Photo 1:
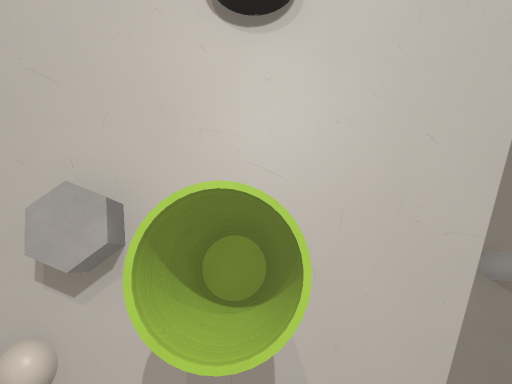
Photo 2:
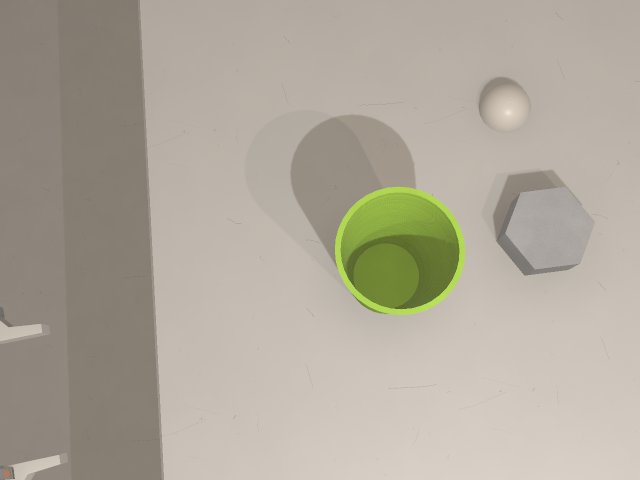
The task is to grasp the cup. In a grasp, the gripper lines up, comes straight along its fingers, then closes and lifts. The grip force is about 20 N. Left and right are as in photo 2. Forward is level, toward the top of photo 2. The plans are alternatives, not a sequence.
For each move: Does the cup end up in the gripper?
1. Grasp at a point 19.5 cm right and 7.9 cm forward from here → No
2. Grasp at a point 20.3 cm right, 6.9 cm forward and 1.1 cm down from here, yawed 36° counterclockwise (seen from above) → No
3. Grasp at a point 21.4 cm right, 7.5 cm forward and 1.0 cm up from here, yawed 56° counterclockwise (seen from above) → Yes
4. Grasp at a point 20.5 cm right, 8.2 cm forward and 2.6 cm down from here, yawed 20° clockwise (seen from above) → Yes
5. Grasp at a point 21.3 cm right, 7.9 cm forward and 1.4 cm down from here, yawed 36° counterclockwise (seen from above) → Yes
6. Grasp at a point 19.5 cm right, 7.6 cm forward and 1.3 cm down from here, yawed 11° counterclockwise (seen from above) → No
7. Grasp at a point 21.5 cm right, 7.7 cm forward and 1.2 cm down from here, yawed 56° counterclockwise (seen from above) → Yes
